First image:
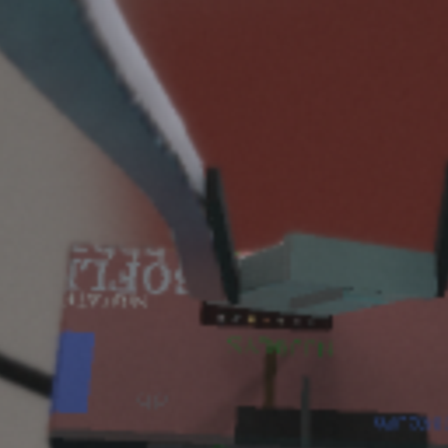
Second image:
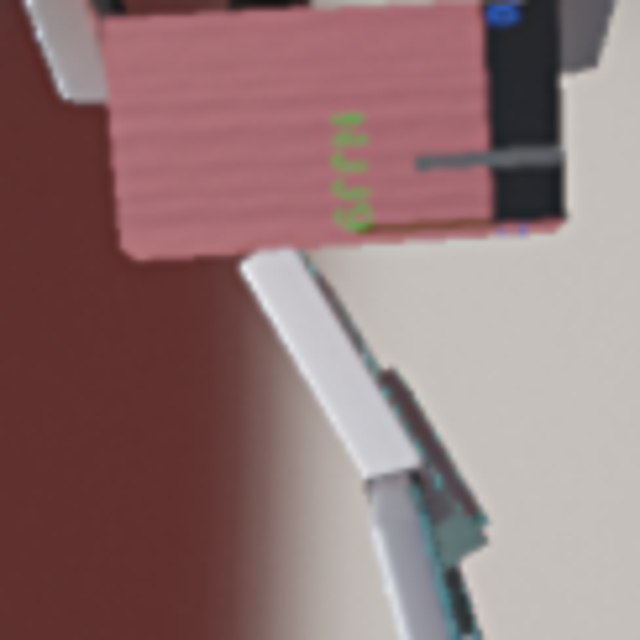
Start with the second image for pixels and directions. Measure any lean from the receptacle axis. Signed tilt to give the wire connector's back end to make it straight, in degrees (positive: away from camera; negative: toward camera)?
+28°
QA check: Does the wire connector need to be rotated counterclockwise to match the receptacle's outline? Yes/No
No
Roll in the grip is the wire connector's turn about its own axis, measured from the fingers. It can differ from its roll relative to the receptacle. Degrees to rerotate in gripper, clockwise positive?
-5°
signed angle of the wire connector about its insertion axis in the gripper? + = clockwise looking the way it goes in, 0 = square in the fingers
+5°
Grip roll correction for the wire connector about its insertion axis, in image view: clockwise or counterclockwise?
counterclockwise
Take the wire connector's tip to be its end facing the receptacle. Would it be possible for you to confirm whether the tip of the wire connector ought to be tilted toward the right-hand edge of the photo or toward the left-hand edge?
It ought to be tilted toward the right-hand edge.
